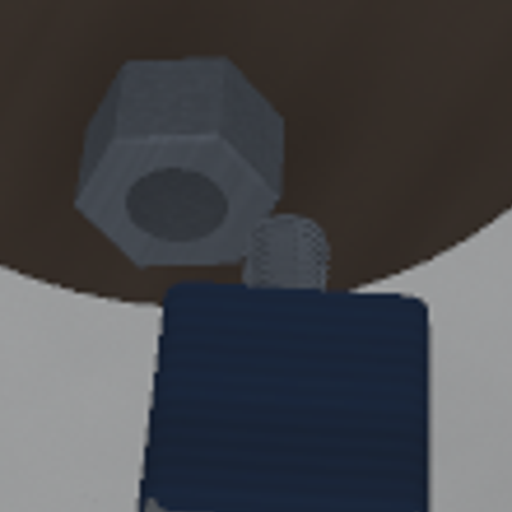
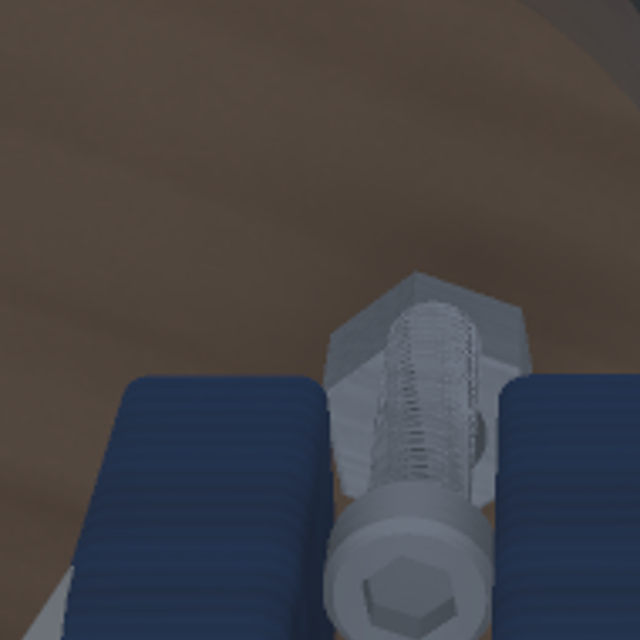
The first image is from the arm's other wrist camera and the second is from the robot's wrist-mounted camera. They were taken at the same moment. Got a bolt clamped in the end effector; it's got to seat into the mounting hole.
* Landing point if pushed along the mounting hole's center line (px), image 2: [435, 324]
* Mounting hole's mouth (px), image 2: [430, 435]
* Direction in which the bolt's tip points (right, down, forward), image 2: [0.02, -0.52, 0.86]
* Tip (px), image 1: [286, 241]
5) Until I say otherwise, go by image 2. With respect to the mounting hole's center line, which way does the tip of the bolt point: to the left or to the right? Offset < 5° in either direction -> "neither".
neither
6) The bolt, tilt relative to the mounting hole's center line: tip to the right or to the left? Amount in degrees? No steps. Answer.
Right, 0.4°
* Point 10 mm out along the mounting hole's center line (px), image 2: [423, 513]
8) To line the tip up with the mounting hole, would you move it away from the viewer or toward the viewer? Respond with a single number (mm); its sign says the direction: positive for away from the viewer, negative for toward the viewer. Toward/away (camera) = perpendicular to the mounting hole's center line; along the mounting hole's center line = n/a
8.2
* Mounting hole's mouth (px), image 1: [176, 205]
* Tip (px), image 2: [434, 341]
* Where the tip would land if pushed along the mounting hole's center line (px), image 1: [288, 218]
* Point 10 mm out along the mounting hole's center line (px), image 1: [166, 299]
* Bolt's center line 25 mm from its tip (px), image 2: [414, 549]
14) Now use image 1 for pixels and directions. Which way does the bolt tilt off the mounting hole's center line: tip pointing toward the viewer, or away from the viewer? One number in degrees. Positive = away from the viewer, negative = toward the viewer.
0.4
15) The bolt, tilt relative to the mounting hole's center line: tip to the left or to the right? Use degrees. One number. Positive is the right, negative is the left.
-0.2
